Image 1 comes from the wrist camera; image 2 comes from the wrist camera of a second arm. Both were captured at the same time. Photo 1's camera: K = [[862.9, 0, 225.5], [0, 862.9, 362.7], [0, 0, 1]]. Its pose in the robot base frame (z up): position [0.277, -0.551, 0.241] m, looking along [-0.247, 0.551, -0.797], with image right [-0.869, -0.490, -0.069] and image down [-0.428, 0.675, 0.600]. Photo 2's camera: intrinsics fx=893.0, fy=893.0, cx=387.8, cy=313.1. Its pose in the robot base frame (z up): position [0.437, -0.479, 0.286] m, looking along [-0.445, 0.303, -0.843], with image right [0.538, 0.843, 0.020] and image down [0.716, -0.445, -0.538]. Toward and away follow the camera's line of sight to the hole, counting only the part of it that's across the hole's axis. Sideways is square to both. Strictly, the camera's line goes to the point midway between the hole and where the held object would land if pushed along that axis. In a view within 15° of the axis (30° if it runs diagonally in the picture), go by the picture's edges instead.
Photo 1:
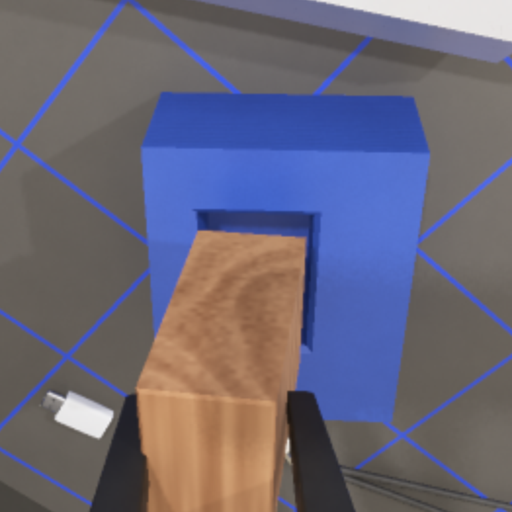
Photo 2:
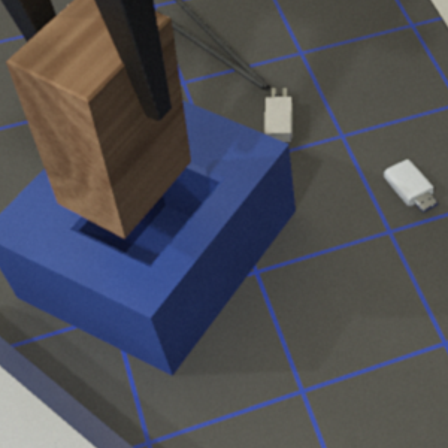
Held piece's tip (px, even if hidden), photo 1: (251, 298)
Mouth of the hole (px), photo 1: (253, 285)
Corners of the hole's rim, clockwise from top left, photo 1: (195, 214), (314, 217), (306, 348), (200, 345)
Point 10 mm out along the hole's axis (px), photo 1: (252, 304)
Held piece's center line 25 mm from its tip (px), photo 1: (236, 354)
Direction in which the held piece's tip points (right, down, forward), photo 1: [0.16, -0.59, 0.79]
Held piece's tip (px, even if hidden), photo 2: (126, 183)
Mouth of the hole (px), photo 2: (149, 202)
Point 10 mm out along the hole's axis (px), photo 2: (143, 184)
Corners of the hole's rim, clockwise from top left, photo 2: (148, 148), (219, 178), (150, 262), (77, 227)
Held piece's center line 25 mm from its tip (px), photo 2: (114, 133)
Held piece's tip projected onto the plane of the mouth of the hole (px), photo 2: (137, 216)
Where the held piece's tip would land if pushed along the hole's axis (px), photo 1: (254, 263)

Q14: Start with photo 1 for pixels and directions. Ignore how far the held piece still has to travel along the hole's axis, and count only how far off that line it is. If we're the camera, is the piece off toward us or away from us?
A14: toward us

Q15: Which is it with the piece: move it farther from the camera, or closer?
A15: Move it farther from the camera, 7.0 mm.

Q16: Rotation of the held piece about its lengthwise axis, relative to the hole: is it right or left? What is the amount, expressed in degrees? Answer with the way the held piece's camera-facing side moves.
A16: 0.0°

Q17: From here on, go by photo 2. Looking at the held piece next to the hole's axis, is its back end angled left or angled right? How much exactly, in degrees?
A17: 3.3° right
